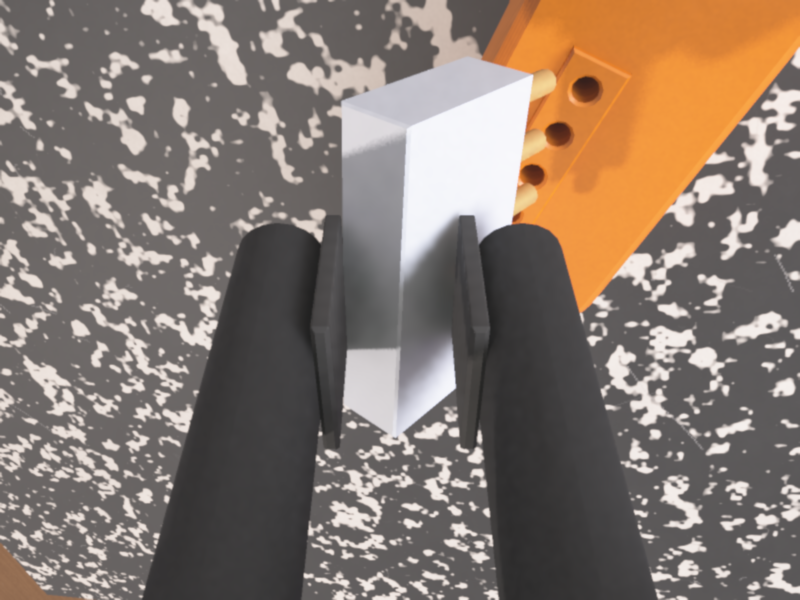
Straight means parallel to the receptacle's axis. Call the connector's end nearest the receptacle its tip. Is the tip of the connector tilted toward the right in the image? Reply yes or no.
yes

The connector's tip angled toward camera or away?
away

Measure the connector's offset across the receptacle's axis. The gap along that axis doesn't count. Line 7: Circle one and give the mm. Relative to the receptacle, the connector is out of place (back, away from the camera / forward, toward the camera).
Forward, toward the camera, 5.0 mm

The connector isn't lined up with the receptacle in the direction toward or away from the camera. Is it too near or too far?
Too near

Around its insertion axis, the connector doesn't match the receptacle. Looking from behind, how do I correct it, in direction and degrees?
Clockwise by 22°
